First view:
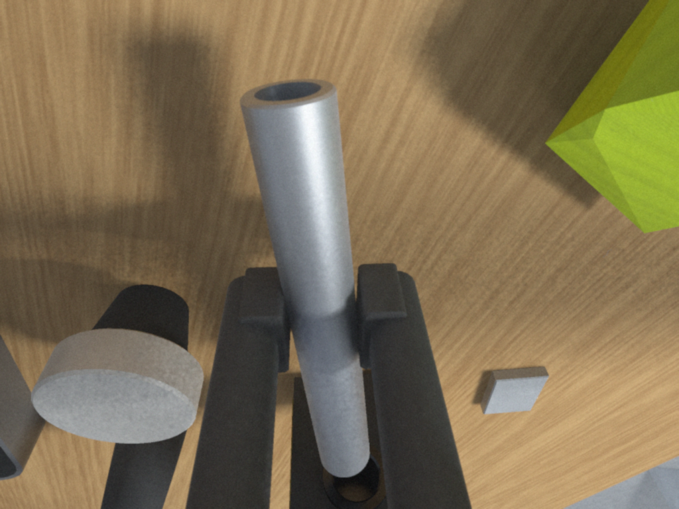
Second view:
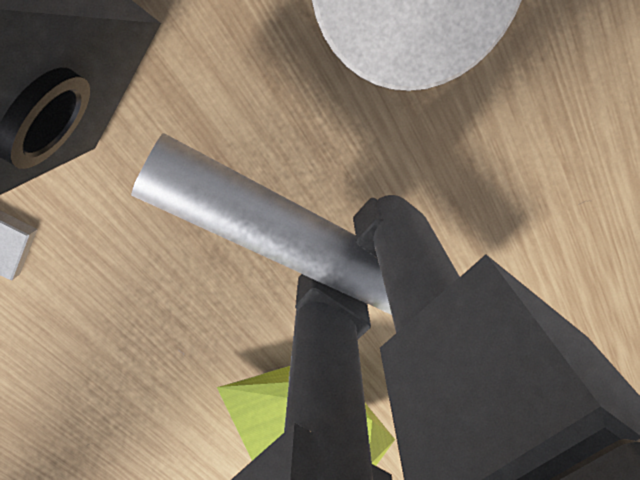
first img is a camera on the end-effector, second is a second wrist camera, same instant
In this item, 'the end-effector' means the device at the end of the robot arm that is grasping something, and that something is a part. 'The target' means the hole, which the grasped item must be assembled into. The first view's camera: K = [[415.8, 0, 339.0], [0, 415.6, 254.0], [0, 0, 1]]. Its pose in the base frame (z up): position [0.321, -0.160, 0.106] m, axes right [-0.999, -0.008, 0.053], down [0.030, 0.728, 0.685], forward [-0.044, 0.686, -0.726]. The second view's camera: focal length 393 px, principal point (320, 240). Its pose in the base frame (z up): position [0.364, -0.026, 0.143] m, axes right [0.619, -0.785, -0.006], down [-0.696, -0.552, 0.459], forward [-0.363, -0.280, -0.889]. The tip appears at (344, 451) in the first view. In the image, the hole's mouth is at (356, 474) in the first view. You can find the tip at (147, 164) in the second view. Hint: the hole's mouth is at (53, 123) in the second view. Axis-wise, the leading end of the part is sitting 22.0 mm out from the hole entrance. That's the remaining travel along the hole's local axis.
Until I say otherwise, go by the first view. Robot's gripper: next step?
Tilt the part's rear end 6° right and 7° closer to the camera, pivoting on its tip. Move the part 5 mm right. Then guide it straight in.

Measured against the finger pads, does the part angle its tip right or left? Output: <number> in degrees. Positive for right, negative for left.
+5
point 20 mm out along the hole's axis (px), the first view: (358, 454)
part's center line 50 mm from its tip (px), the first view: (329, 358)
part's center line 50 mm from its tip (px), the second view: (315, 247)
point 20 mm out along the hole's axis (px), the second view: (131, 174)
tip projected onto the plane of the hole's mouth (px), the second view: (62, 106)
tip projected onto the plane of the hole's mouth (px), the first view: (343, 474)

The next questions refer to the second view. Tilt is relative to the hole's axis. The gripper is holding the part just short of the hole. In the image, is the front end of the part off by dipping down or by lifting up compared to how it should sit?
down

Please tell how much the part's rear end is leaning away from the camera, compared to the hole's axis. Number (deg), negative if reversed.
+4

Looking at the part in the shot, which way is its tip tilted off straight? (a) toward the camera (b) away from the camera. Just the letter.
a
